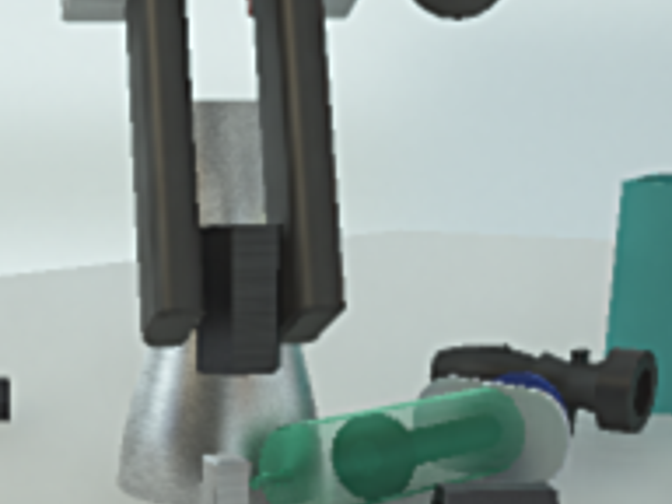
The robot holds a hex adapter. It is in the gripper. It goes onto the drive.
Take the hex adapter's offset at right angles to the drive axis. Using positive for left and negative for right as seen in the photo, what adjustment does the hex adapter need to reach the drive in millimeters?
+2 mm

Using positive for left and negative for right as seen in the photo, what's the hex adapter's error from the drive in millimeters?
-2 mm

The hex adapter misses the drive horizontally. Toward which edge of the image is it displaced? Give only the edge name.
right
